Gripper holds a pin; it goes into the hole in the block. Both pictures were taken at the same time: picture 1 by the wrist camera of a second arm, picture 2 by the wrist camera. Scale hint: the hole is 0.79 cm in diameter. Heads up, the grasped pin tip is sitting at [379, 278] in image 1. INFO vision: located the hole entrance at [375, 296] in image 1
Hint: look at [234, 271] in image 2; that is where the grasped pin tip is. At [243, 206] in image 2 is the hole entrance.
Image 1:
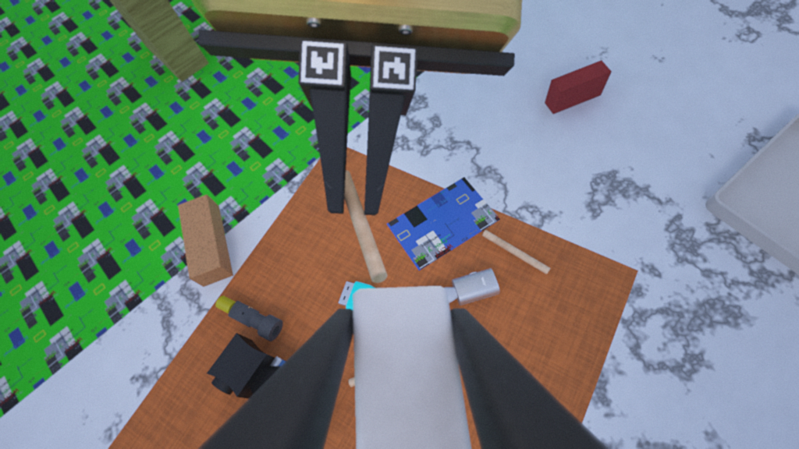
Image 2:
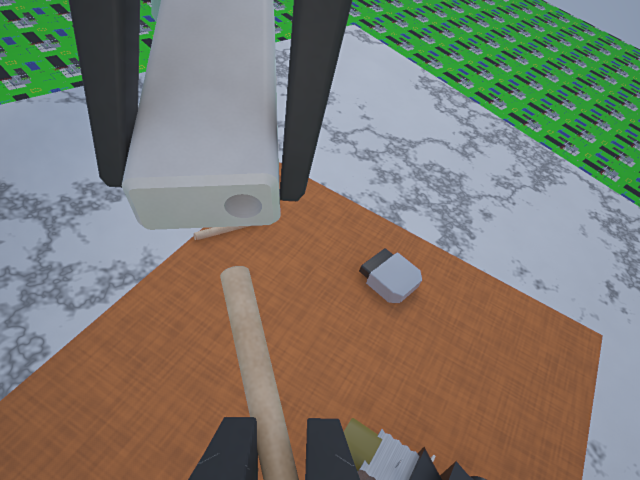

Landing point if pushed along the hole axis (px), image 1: [381, 305]
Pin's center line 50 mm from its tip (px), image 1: [349, 191]
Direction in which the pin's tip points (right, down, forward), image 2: [-0.27, -0.88, 0.39]
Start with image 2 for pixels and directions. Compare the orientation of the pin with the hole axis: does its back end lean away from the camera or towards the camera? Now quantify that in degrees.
Away, 9°
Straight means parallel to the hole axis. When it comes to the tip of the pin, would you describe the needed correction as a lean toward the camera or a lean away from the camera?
Away
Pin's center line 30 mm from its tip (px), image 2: [267, 416]
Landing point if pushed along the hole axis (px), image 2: [235, 229]
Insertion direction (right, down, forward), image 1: [0.08, 0.83, -0.55]
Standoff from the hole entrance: 10.8 mm
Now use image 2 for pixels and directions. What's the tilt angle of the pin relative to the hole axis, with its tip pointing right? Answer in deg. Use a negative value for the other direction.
-13
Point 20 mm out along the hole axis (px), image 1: [372, 246]
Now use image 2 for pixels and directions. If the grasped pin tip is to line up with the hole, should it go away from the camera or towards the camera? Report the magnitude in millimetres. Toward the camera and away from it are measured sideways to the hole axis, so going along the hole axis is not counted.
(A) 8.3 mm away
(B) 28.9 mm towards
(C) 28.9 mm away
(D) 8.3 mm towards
D
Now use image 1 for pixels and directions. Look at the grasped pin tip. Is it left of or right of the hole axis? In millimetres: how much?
Right, 1.9 mm
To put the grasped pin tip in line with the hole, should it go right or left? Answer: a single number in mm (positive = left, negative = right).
1.9
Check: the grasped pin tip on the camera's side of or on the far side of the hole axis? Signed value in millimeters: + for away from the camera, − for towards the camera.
8.2
